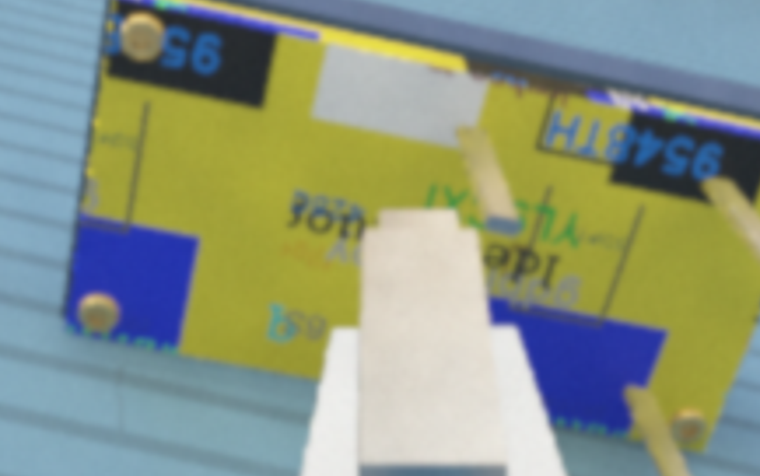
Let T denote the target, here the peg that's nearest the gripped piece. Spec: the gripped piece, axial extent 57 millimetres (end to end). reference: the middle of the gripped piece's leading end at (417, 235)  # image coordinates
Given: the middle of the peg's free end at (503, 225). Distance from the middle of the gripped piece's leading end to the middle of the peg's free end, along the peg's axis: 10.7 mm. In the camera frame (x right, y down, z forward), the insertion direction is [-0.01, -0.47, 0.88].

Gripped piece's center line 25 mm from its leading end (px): (422, 334)
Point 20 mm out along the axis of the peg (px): (524, 286)
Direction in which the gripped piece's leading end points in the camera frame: [0.04, -0.54, 0.84]
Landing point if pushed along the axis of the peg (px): (411, 205)
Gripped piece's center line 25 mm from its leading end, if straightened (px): (433, 320)
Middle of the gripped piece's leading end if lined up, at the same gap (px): (513, 256)
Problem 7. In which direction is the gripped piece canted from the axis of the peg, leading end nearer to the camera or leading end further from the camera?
Nearer
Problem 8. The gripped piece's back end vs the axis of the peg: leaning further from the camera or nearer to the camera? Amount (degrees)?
Further, 3°
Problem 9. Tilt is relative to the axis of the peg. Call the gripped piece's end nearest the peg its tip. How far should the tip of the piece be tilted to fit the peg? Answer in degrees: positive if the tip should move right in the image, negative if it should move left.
-4°
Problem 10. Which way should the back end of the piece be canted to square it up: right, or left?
It should be canted right.
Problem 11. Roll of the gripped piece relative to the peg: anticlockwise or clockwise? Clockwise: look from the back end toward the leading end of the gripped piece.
Anticlockwise
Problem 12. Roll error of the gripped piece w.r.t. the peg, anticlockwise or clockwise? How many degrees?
Anticlockwise, 14°
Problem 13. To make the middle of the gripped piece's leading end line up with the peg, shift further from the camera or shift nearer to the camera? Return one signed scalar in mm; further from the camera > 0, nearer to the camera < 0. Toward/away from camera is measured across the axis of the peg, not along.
6.7
